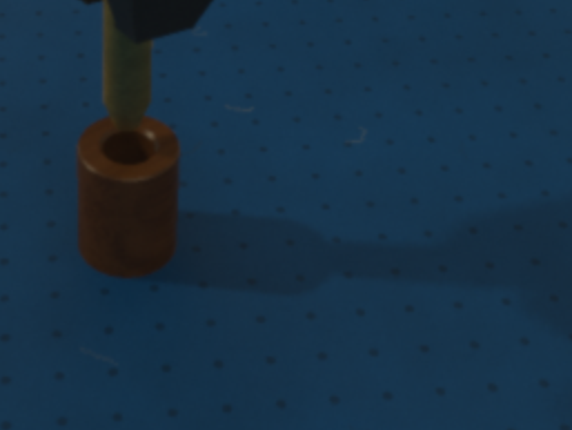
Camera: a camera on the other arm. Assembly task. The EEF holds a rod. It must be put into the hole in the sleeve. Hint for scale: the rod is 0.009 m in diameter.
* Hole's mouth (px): (128, 144)
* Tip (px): (127, 123)
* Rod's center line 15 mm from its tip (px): (127, 55)
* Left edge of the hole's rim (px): (102, 144)
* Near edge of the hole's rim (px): (128, 162)
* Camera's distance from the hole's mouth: 26.6 cm
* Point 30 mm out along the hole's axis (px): (130, 10)
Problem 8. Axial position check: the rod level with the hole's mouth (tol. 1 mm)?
No
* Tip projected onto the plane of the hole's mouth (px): (126, 142)
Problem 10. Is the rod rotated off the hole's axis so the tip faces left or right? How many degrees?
0 degrees
